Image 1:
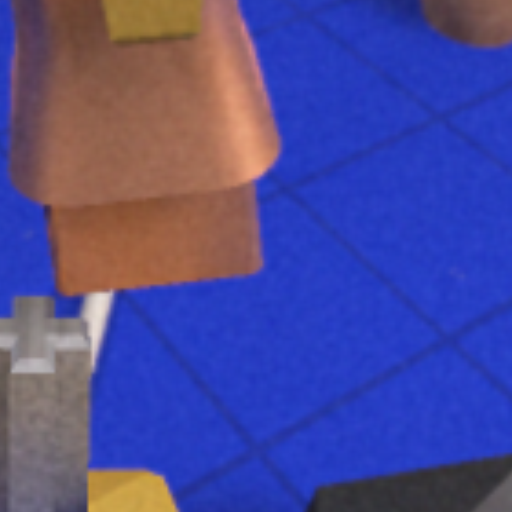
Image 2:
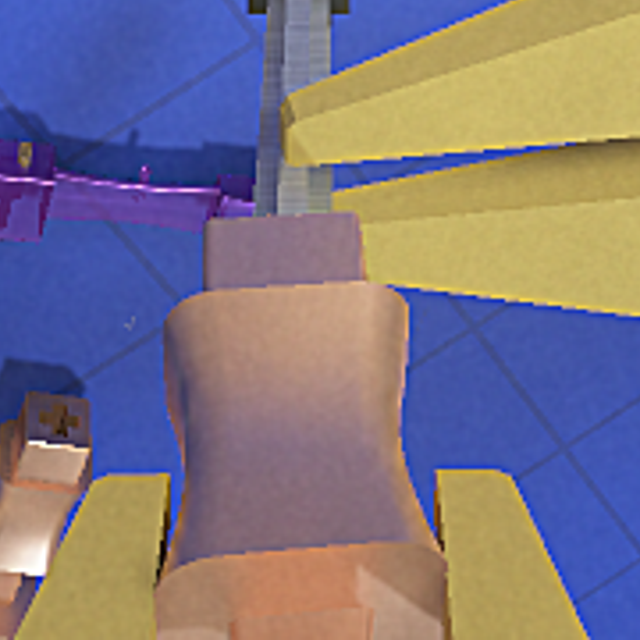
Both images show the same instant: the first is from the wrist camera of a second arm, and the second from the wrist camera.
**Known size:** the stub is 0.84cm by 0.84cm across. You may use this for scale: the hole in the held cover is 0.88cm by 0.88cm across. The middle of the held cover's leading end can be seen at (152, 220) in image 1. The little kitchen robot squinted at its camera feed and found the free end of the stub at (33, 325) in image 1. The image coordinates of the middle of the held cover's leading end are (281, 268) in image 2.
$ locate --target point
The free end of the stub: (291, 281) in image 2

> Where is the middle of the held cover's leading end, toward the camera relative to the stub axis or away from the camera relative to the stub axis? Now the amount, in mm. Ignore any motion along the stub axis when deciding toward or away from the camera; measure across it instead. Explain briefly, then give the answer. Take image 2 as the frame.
Image 2: leading end at (281, 268), stub at (291, 281)
Image 1: leading end at (152, 220), stub at (33, 325)
Let g be the gap along the axis, d the offset away from image 2's camera, and s the offset to the right in image 2
s ≈ -1.0 mm
In image 2 it looks -1.1 mm out along the axis: 0.66 g + 0.75 d = -1.1
In image 1 it looks 8.6 mm across the axis (right is positive): -1.0 d - 0.02 s = 8.6
Solving: g = 8.1 mm, d = -8.6 mm
So: Toward, 8.6 mm
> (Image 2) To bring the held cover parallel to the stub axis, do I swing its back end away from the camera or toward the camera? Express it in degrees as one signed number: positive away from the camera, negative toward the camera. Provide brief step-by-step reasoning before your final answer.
If it were straight, the held cover would be seen about 41° from end-on
It's seen about 49° from end-on
Its back end leans 49 - 41 = 8° away from the camera, so its leading end points toward the camera
So: -8
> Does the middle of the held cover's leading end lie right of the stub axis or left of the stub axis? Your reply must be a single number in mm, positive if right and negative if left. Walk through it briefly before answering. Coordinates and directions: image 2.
Leading end at (281, 268), stub at (291, 281)
Gap along the axis ≈ 8.1 mm
Pushed straight on, it lands at (283, 210)
Its miss has a component of 9.7 px left
Scale that way ≈ 10.01 px/mm
Offset = 9.7 / 10.01 = 1.0 mm
So: -1.0
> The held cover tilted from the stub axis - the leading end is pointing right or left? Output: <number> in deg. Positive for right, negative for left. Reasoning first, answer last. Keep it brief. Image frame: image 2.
Leading end at (281, 268)
30 mm back along its center line: (300, 599)
If it were straight, that would be at (270, 561)
The difference has a component of 31.5 px right
At about 13.72 px/mm, that's 31.5 / 13.72 = 2.3 mm
Its back end leans asin(2.3 / 30) = 4° that way, so its leading end points left
So: -4
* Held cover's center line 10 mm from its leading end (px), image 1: (136, 101)
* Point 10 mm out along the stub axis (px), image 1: (34, 202)
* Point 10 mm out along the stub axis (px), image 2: (289, 357)
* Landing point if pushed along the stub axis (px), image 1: (149, 319)
